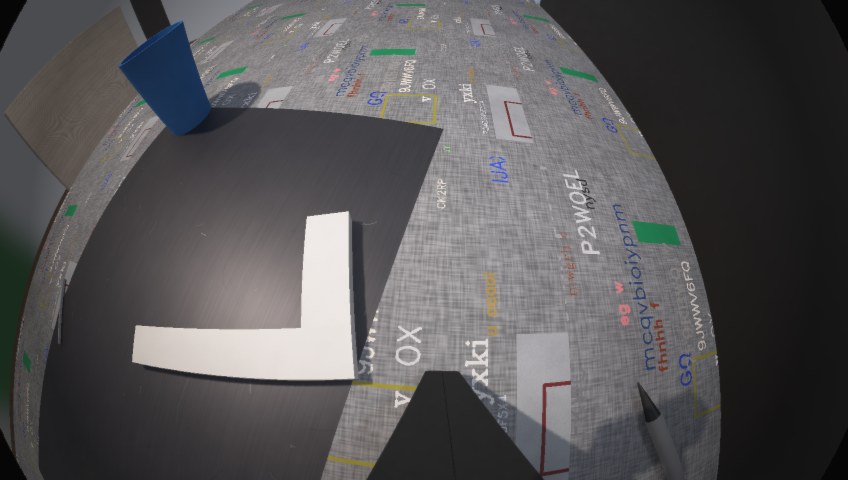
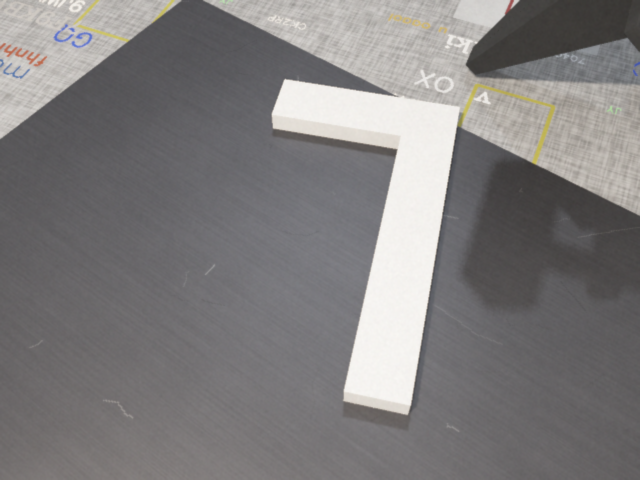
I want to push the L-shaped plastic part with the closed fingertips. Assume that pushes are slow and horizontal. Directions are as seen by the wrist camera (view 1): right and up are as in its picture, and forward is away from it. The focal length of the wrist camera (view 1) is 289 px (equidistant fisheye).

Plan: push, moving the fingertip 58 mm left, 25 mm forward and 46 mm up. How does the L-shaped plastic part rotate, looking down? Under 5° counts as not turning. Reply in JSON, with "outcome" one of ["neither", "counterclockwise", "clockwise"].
{"outcome": "counterclockwise"}

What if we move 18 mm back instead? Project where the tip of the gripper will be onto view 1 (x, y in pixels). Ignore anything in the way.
(443, 395)

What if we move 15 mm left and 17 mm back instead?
(409, 394)
